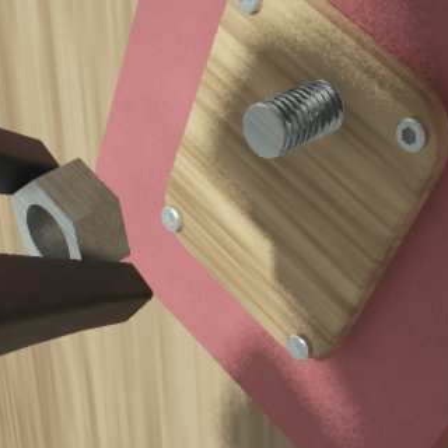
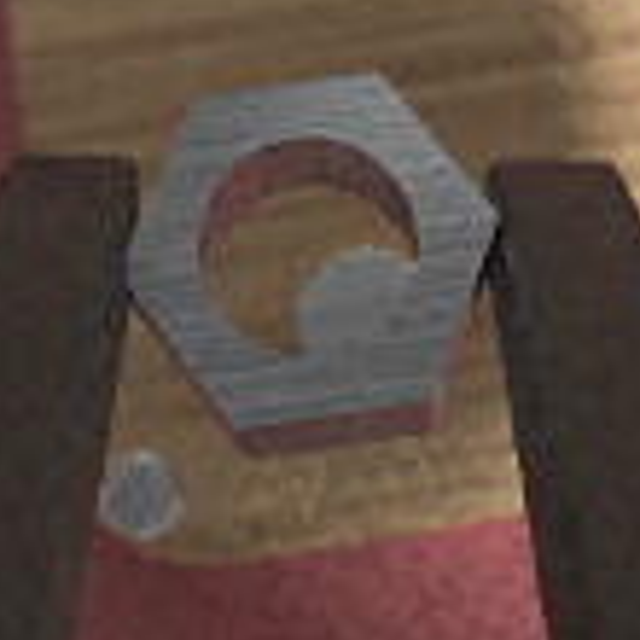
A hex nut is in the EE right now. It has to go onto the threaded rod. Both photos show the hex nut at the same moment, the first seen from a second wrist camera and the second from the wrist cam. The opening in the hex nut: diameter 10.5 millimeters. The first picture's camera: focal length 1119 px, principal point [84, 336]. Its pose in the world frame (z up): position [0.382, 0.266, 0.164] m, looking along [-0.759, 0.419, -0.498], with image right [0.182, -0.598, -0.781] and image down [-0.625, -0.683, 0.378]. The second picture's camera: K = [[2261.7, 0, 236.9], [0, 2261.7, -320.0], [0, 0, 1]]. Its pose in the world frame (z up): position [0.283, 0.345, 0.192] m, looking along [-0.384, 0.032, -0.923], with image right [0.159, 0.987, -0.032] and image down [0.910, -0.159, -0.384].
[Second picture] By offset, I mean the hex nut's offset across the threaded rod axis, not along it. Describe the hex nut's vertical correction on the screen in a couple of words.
Move it up

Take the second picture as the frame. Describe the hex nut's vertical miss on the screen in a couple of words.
Too far down
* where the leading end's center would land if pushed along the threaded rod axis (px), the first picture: [283, 134]
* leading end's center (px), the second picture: [315, 287]
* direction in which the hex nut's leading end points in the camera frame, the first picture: [0.78, -0.46, 0.42]
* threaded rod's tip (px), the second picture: [367, 319]

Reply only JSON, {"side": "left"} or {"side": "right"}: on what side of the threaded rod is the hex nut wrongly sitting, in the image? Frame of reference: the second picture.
{"side": "left"}
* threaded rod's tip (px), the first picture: [261, 131]
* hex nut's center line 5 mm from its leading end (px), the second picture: [311, 262]
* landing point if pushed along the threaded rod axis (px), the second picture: [315, 369]

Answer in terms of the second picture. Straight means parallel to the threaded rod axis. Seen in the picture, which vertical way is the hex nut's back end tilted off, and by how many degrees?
Up, 6.3°

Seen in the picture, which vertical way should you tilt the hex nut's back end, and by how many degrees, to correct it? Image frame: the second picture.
Down, 6.3°
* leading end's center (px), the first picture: [93, 213]
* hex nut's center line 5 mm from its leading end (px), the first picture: [66, 227]
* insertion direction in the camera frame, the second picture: [0.03, 0.38, 0.92]
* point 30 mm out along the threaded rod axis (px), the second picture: [378, 253]

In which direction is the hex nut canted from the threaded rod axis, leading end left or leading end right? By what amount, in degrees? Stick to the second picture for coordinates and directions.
2.2° right

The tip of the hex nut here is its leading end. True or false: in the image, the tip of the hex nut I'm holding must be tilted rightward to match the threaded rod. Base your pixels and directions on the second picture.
False
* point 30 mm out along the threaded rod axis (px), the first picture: [128, 186]

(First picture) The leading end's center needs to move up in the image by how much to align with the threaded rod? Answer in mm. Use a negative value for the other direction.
1.8
